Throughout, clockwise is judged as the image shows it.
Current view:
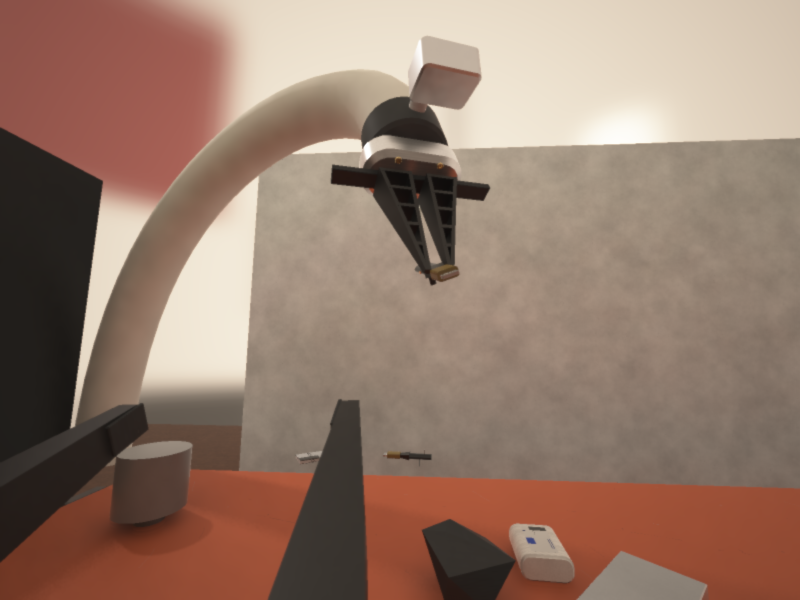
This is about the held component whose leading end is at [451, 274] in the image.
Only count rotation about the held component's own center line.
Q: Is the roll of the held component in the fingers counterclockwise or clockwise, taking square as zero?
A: counterclockwise
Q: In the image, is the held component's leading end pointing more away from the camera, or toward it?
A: toward
